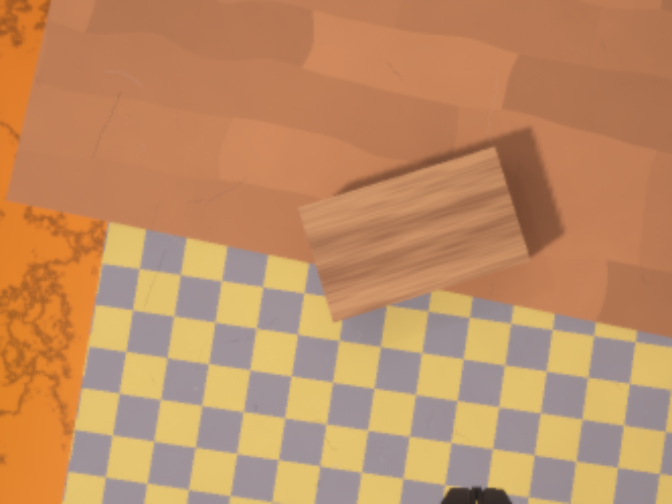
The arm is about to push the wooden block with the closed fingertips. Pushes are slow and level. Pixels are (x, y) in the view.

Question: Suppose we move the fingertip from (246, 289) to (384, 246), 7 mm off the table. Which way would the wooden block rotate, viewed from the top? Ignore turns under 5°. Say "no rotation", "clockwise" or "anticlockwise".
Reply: no rotation
